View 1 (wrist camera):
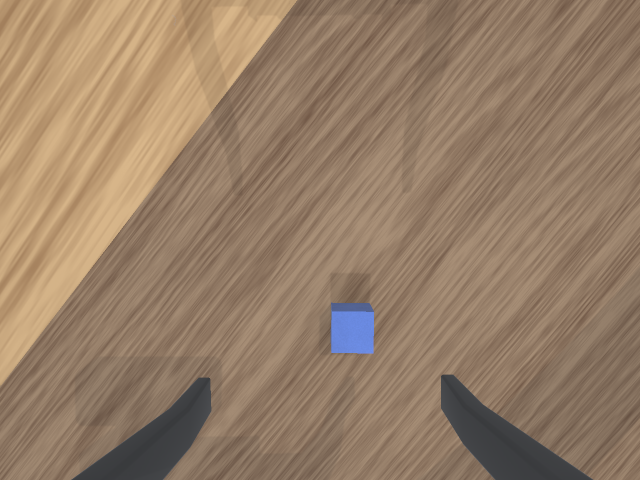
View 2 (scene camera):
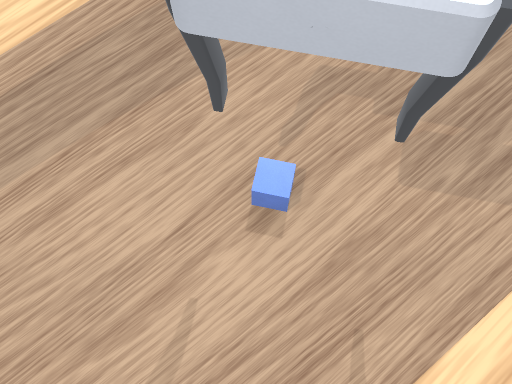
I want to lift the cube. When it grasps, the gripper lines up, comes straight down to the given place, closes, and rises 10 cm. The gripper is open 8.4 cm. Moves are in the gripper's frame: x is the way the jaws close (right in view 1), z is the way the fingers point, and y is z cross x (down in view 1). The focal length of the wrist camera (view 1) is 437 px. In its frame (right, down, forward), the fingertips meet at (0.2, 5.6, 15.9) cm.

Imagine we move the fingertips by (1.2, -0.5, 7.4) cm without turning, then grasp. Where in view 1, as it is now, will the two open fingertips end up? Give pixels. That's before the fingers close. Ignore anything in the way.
(268, 327) and (425, 325)

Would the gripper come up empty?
Yes

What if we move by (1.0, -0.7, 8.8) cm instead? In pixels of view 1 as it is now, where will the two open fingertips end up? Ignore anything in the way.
(267, 319) and (416, 317)

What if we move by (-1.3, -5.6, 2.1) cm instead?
(188, 240) and (395, 237)

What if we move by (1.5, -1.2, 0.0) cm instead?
(250, 361) and (481, 358)

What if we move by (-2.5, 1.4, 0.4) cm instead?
(147, 427) and (371, 425)

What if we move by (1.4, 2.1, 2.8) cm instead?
(262, 416) and (457, 413)

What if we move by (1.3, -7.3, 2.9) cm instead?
(253, 196) and (454, 193)

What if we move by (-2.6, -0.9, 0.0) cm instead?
(137, 372) and (368, 369)

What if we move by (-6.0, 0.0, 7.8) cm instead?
(138, 337) and (292, 335)
